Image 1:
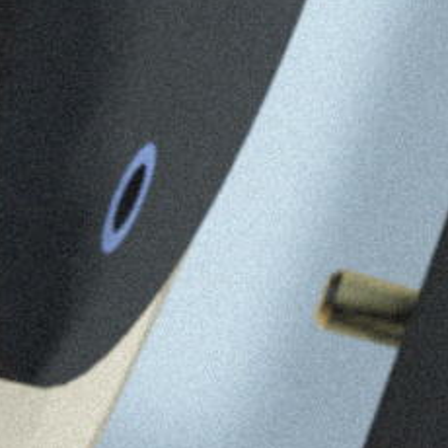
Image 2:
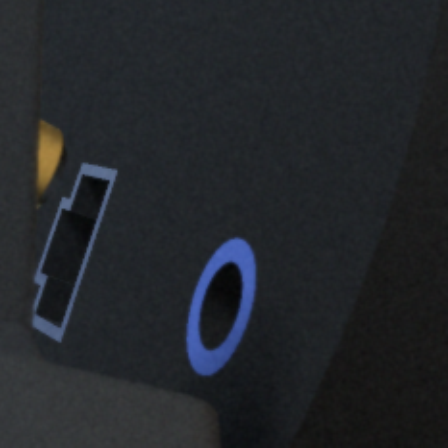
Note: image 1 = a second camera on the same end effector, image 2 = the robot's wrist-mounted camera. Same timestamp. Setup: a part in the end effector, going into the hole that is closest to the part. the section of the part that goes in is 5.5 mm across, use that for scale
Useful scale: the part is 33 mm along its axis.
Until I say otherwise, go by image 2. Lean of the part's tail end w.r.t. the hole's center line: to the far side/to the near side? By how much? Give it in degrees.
Near side, 1°

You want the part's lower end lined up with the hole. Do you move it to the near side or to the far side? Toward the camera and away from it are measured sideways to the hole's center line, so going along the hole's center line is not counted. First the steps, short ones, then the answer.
Image 2: tip at [49, 176], hole at [220, 305]
Image 1: tip at [322, 296], hole at [129, 197]
Let g be the gap along the axis, d the offset away from image 2's camera, and s the offset downward in image 2
s ≈ -3.7 mm
In image 2 it looks 12.0 mm out along the axis: 0.9 g + 0.43 d + 0.01 s = 12.0
In image 1 it looks 3.5 mm across the axis (down is positive): -0.97 d + 0.23 s = 3.5
Solving: g = 15.5 mm, d = -4.5 mm
So: Far side

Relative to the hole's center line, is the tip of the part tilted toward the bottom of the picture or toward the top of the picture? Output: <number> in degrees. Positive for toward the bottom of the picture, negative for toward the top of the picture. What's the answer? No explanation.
+6
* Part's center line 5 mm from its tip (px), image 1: [380, 311]
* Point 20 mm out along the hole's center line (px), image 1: [392, 273]
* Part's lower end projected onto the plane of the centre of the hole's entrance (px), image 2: [267, 258]
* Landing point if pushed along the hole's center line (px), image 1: [124, 242]

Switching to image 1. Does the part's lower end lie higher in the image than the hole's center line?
No
